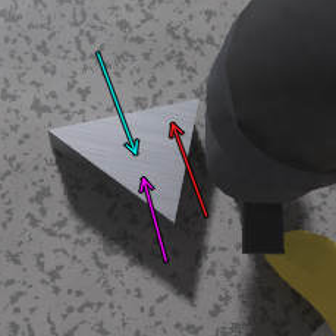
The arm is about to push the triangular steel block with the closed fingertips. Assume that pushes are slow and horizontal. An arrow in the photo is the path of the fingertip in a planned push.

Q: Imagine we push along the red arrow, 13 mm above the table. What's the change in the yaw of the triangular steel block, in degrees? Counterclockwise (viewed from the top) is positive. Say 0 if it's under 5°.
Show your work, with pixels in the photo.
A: The push goes from (206, 216) to (172, 124).
In the photo, it goes mostly up.
The center of mass is at (138, 156).
The push's line passes right of the center of mass.
Pushing up, right of the center of mass, turns it counterclockwise.
Answer: 19
